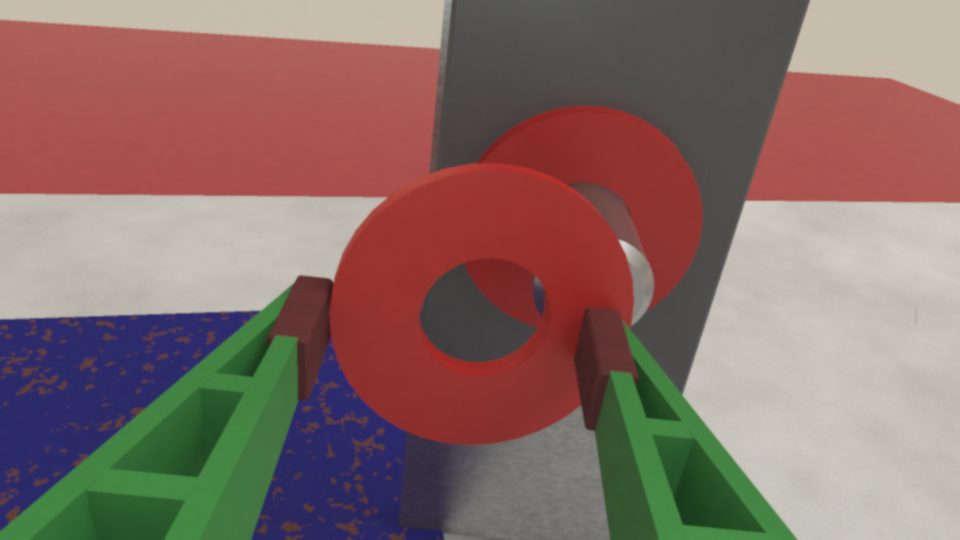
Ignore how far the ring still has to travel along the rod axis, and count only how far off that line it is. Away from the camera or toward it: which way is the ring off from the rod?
toward

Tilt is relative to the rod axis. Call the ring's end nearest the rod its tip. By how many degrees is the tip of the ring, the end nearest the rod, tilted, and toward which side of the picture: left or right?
9° to the left

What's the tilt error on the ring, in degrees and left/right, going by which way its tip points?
9° left

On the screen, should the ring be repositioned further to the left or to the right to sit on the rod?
It should be repositioned further to the right.

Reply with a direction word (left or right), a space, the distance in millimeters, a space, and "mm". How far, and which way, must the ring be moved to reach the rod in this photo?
right 19.3 mm

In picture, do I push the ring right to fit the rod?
Yes

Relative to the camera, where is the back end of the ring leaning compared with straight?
Toward the camera

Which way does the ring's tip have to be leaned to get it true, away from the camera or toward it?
Toward

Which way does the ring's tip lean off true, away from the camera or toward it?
Away
